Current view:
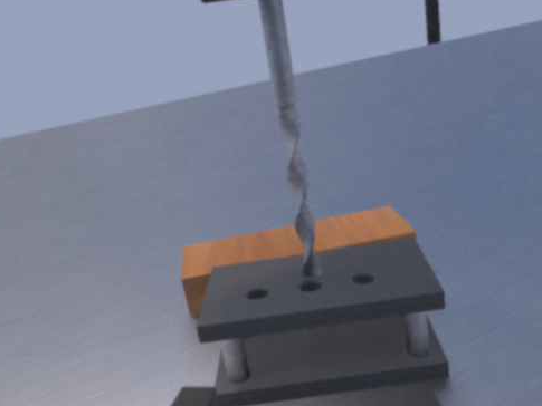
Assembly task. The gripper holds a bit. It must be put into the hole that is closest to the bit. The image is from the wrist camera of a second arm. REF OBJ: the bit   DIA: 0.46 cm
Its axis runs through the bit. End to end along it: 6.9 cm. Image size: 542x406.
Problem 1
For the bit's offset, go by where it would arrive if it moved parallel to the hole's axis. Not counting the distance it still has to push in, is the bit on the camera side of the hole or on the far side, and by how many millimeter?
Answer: On the far side, 3 mm.

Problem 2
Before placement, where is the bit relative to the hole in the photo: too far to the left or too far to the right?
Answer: It's too far to the right.

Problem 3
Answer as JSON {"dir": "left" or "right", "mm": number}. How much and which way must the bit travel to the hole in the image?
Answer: {"dir": "left", "mm": 1}

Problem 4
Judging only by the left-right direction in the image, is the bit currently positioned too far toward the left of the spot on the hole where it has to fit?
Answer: No
